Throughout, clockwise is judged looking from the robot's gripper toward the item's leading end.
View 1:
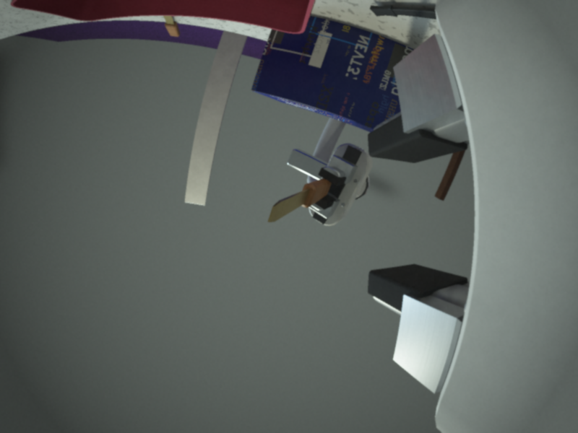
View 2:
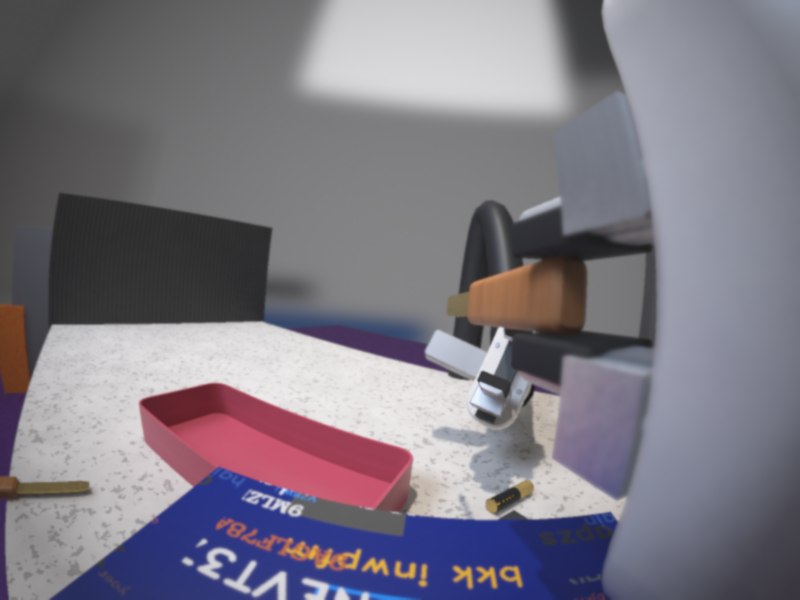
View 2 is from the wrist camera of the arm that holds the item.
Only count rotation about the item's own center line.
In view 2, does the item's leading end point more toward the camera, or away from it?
Away

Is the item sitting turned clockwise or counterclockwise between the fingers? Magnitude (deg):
Clockwise, 5.5°

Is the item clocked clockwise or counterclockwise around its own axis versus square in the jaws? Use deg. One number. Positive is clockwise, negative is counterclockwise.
+5.5
